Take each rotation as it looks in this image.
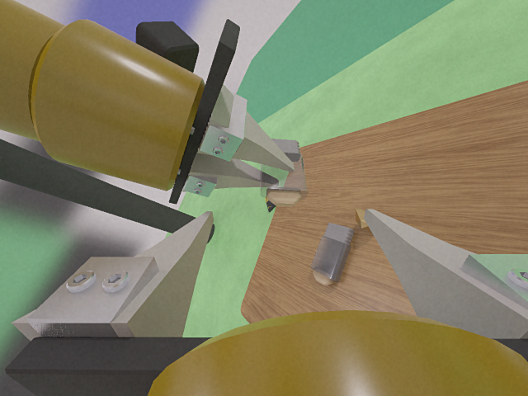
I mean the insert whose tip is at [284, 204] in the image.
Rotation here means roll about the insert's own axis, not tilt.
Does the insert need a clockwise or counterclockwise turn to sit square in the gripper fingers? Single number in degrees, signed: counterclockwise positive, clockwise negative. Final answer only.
-24.6
